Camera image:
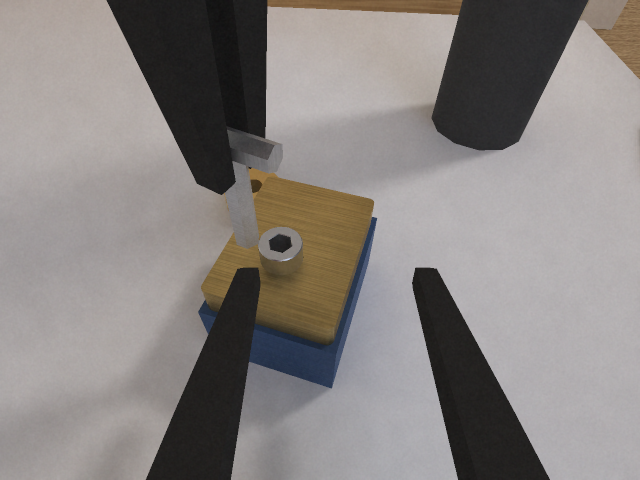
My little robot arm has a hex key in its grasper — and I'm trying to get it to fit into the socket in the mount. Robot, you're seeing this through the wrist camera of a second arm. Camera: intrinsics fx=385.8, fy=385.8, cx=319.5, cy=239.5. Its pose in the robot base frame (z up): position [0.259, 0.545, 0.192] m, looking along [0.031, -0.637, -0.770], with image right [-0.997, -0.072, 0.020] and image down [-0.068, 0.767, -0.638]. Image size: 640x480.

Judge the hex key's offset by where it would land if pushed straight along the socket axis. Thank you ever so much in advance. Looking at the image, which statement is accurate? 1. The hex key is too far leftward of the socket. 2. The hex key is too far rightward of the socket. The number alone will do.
1
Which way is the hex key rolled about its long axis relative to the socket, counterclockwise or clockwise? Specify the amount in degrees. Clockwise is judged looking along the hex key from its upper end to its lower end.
8° clockwise
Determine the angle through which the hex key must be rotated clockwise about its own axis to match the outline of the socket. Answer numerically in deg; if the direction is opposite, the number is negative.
-8
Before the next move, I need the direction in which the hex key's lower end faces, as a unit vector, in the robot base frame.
[0.00, 0.00, -1.00]
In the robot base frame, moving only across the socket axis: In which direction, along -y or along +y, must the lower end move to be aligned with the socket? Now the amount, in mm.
6.2 mm -y
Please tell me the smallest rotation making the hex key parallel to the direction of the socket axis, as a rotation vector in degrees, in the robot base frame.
[0, 0, 0]
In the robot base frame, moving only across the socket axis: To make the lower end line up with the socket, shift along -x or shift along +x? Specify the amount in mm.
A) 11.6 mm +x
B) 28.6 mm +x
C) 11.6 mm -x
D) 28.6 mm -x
C
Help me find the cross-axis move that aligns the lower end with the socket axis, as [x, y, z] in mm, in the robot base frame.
[-11.6, -6.2, 0.0]
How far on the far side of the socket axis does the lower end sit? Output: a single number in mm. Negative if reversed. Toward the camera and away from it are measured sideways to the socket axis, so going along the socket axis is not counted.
-2.8
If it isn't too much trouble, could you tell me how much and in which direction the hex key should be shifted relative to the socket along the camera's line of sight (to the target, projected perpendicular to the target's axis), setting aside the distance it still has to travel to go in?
2.8 mm away from the camera
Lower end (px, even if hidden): (248, 240)
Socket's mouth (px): (280, 242)
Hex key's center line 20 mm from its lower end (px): (241, 204)
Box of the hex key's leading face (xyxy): [238, 232, 257, 248]
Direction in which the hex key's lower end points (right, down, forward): [-0.02, 0.64, 0.77]
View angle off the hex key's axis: 40°
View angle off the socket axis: 39°
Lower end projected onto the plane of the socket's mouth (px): (250, 252)
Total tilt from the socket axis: 0°
